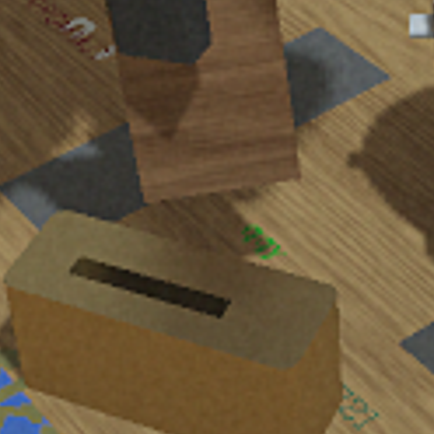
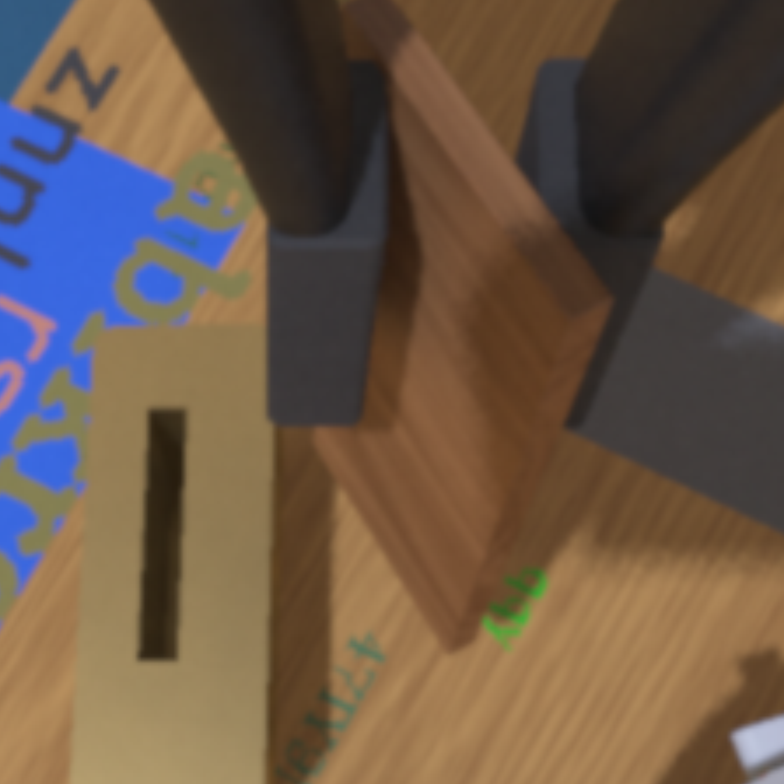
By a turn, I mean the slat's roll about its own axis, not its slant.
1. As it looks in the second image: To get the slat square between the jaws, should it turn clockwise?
Yes
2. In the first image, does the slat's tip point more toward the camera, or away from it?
Away
